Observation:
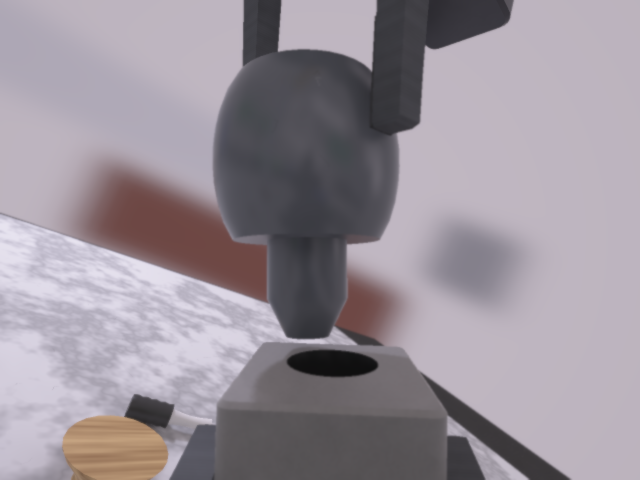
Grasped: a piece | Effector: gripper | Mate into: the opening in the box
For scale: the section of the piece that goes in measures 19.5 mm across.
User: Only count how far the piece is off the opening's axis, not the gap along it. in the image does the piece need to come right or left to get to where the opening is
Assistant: right
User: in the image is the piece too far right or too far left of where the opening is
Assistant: too far left
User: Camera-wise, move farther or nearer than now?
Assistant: Nearer
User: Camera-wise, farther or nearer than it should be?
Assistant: Farther
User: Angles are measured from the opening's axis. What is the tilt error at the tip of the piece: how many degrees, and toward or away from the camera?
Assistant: 4° toward the camera
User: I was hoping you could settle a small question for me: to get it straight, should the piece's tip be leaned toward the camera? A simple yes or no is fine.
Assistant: No
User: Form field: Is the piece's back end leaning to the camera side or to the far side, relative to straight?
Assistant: The back end leans 4° to the far side.
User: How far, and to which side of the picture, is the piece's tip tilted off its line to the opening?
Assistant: 2° to the right
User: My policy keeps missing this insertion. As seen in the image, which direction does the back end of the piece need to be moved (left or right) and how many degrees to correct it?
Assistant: Right, 2 degrees
